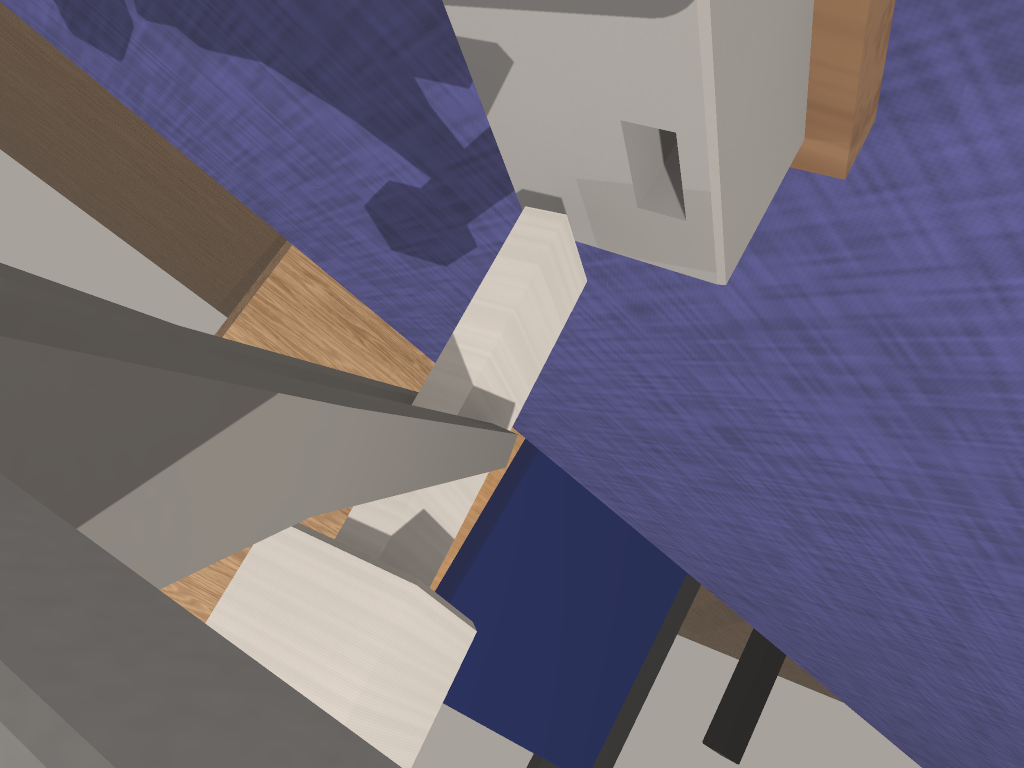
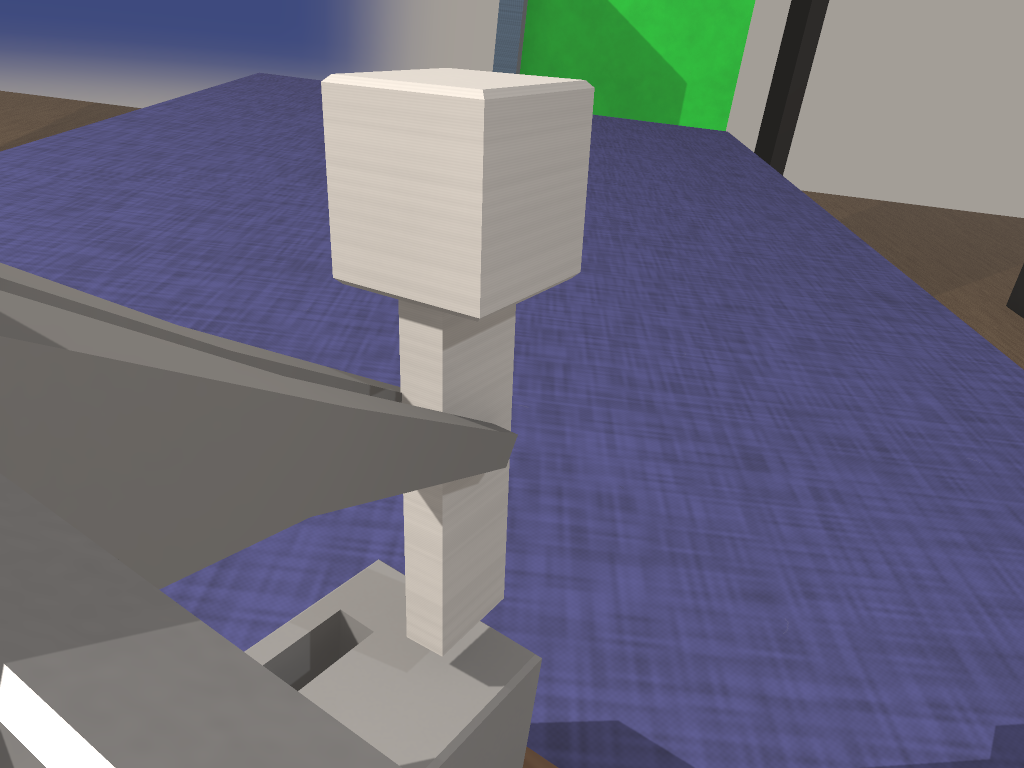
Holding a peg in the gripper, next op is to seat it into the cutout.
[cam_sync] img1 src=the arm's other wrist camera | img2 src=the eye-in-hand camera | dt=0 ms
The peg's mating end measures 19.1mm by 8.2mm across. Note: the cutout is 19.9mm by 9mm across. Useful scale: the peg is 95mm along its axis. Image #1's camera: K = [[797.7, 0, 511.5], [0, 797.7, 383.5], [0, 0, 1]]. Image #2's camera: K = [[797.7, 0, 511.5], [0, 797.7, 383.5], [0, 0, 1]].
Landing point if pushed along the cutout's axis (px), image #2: (453, 645)
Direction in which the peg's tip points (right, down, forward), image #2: [-0.04, 0.90, 0.42]
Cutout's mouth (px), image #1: (655, 173)
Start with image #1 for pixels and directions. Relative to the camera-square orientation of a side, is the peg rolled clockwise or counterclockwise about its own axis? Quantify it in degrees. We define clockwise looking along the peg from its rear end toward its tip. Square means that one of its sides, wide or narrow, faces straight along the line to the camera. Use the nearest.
29° counterclockwise
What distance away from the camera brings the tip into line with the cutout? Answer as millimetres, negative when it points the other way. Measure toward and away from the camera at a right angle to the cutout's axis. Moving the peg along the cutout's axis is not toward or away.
-24.0
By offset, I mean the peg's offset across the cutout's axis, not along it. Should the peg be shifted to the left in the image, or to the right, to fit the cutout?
It should be shifted to the right.
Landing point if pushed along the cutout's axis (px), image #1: (576, 215)
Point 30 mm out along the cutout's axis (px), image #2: (319, 518)
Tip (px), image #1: (557, 245)
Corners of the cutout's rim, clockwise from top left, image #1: (620, 120), (676, 132), (686, 221), (637, 207)
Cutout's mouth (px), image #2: (318, 649)
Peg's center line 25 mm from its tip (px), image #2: (458, 504)
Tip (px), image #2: (457, 616)
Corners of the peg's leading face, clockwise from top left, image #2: (406, 637), (469, 581), (503, 598), (442, 656)
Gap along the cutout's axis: 7.2 mm
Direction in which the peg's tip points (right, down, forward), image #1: [0.44, -0.83, 0.35]
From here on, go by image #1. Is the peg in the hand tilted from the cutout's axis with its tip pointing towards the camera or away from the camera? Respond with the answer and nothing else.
Away
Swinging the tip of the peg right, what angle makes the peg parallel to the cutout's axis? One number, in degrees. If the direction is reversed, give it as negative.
3
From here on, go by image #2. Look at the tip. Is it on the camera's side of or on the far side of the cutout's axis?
Far side
